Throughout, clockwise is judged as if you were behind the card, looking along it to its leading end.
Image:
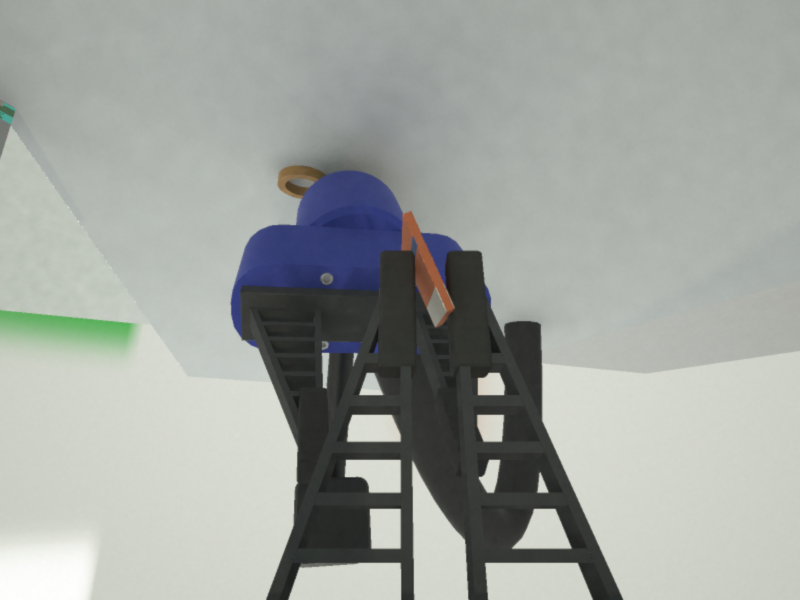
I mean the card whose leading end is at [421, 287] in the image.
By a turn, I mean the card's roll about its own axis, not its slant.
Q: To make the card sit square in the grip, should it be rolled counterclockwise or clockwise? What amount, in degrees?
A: 23° clockwise
